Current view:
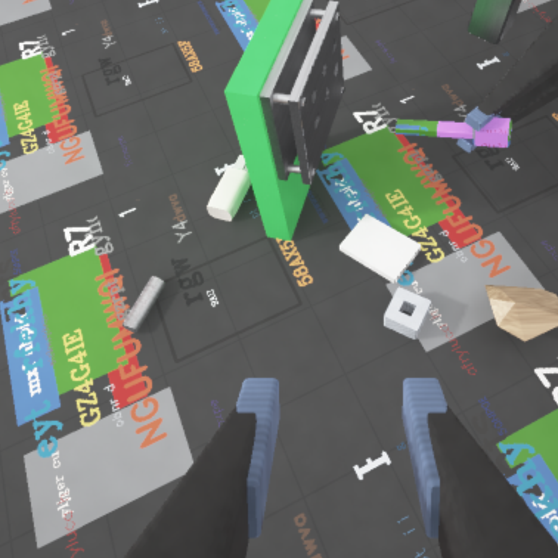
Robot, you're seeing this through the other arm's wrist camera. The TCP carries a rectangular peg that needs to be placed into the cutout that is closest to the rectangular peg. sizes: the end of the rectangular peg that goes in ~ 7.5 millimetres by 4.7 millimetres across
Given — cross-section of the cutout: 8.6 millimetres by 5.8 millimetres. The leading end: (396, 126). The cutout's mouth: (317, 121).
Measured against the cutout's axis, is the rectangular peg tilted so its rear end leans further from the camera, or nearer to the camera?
nearer
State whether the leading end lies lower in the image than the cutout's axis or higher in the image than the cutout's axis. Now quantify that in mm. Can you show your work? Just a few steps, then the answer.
Leading end at (396, 126), cutout at (317, 121)
Gap along the axis ≈ 43.6 mm
Pushed straight in, it lands at (319, 115)
Its miss has a component of 6.3 px toward the top of the picture
Scale that way ≈ 1.83 px/mm
Offset = 6.3 / 1.83 = 3.4 mm
So: 3.4 mm higher
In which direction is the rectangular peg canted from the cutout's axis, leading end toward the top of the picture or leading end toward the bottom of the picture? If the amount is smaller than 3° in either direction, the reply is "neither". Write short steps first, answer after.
Leading end at (396, 126)
50 mm back along its center line: (492, 132)
If it were straight, that would be at (491, 140)
The difference has a component of 8.5 px toward the top of the picture
At about 1.96 px/mm, that's 8.5 / 1.96 = 4.3 mm
Its rear end leans asin(4.3 / 50) = 5° that way, so its leading end points toward the bottom of the picture
So: down
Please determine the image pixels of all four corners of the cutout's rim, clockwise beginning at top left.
(318, 111), (319, 119), (315, 130), (314, 123)
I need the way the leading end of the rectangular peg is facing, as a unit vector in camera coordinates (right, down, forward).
[-0.95, -0.09, 0.30]
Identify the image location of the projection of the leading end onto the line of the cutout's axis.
(395, 132)
